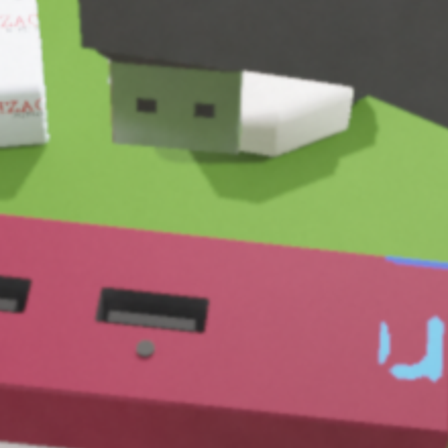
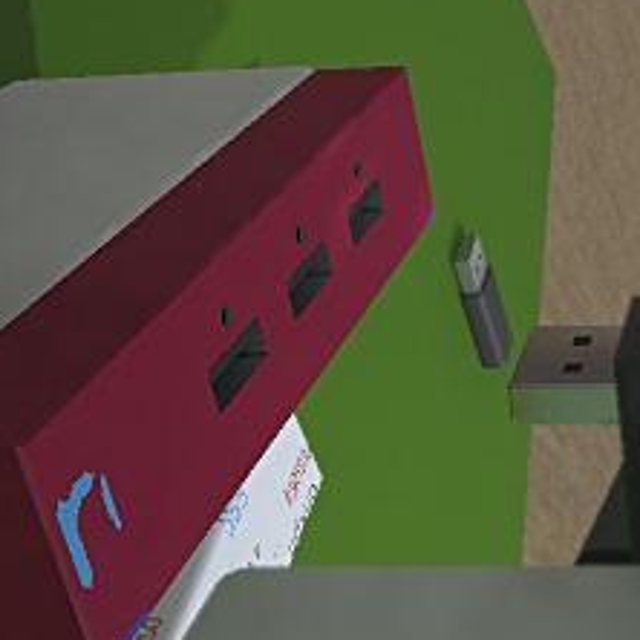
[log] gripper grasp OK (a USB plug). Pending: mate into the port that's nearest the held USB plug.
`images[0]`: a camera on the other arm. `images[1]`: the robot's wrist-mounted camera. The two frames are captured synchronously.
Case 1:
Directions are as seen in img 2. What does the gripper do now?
Swing the USB plug's rear end 3° toward the top of the picture, pivoting on its tip. Roll it 2° clockwise, as seen from its rear end. Move the USB plug 2.3 mm toward the top of the picture and 1.7 mm to the far side. Then push it straight in.
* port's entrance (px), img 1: (152, 309)
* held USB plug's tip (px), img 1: (177, 133)
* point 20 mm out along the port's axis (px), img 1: (149, 200)
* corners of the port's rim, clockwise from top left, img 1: (101, 286), (210, 298), (205, 334), (93, 322)
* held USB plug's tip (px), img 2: (522, 373)
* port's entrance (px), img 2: (239, 363)
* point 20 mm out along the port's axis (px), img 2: (434, 354)
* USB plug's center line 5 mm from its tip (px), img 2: (572, 373)
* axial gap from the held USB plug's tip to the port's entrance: 29.3 mm
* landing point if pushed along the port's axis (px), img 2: (231, 386)
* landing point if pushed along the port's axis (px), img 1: (177, 303)
